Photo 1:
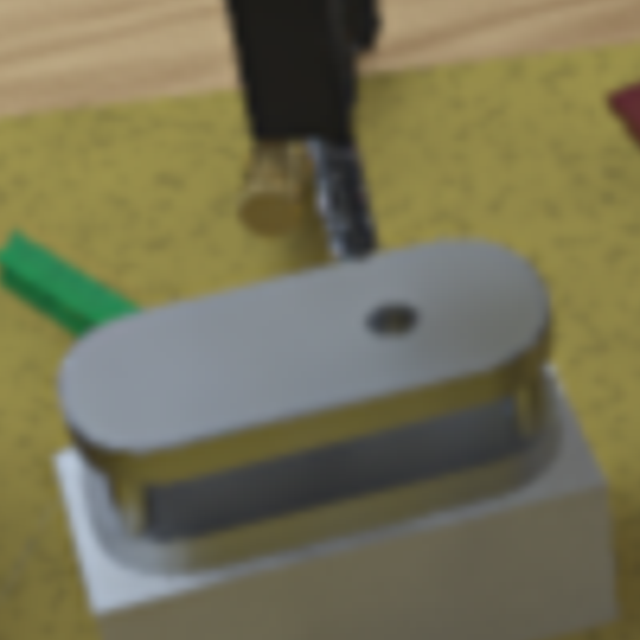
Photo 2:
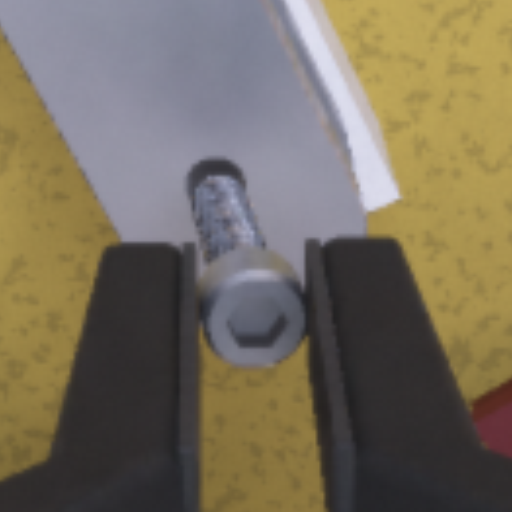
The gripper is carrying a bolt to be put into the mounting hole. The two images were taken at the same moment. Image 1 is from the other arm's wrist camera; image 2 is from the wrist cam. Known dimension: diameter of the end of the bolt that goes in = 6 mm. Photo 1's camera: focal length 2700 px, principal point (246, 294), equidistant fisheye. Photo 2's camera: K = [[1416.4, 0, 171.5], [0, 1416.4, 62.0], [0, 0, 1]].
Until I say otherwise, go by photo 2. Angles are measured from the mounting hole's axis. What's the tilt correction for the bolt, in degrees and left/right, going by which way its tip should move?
6° right
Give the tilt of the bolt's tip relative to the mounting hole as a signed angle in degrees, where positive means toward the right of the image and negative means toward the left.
-6°
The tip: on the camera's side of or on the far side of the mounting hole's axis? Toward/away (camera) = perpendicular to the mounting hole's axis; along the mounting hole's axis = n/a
camera's side
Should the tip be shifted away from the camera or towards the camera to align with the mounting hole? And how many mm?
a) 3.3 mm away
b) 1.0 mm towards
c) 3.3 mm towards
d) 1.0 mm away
a
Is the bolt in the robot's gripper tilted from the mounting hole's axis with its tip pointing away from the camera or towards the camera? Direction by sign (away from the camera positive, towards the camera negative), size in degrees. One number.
5
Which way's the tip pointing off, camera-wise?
Away from the camera.
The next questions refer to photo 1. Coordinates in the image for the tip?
(356, 250)
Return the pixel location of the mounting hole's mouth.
(392, 320)
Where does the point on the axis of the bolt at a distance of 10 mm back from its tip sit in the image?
(341, 178)
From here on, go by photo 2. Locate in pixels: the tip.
(219, 201)
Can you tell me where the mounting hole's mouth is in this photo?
(215, 185)
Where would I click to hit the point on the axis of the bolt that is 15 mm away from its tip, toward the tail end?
(238, 261)
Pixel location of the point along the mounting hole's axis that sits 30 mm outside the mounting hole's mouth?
(219, 334)
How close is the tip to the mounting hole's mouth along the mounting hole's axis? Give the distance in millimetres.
10.3 mm
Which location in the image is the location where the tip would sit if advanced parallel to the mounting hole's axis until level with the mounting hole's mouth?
(217, 158)
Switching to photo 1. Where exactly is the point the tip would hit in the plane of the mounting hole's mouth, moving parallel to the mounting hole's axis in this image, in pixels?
(366, 317)
